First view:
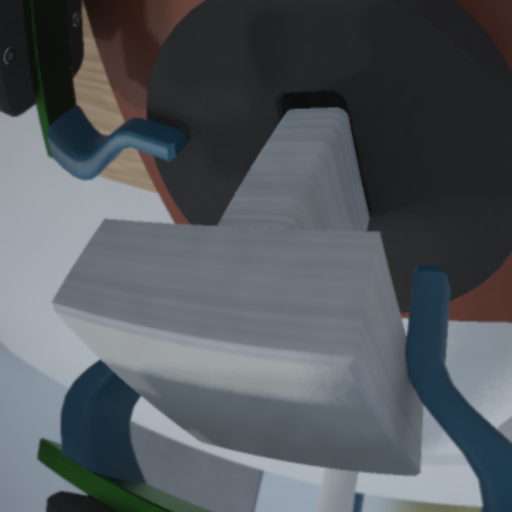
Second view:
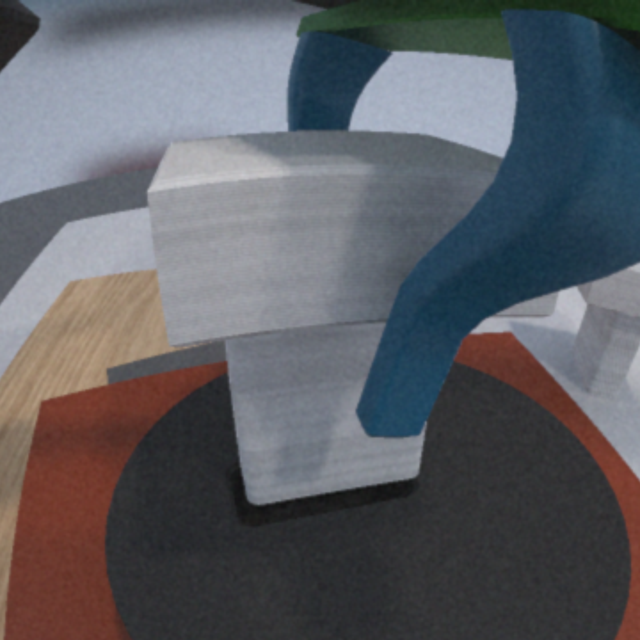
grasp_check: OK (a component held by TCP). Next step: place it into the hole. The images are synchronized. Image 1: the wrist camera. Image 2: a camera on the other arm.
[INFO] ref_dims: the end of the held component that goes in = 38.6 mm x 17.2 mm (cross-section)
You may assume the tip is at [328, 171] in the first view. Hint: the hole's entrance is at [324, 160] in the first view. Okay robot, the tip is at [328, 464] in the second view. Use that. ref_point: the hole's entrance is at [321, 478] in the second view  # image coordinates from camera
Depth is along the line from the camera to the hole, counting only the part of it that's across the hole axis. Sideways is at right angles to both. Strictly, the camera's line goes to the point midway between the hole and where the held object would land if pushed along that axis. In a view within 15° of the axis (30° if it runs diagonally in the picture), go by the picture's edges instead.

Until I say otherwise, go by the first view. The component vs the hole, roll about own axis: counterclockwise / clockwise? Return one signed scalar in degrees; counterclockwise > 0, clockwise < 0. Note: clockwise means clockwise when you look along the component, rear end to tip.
-1
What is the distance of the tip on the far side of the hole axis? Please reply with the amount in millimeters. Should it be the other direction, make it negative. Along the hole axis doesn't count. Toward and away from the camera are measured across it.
+0.8
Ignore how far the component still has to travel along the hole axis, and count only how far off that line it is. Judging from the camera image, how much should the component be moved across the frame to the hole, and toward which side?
2.4 mm toward the left
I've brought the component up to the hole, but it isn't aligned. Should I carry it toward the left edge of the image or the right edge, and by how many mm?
The left edge, 2.4 mm
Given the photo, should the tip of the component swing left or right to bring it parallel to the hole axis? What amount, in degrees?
3 degrees right
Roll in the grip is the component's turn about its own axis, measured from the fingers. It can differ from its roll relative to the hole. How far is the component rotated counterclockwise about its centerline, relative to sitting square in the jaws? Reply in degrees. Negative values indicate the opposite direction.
-2
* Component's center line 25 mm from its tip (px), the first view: [301, 239]
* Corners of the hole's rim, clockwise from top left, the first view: [275, 95], [342, 92], [370, 216], [312, 214]
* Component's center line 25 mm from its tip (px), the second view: [329, 368]
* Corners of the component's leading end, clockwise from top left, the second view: [239, 455], [396, 430], [422, 476], [249, 506]
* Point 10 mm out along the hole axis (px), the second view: [321, 445]
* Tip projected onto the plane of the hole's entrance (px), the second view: [328, 471]
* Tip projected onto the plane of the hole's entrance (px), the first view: [331, 166]
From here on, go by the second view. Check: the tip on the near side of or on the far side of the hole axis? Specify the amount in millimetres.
2.0 mm to the far side
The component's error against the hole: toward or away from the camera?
Away
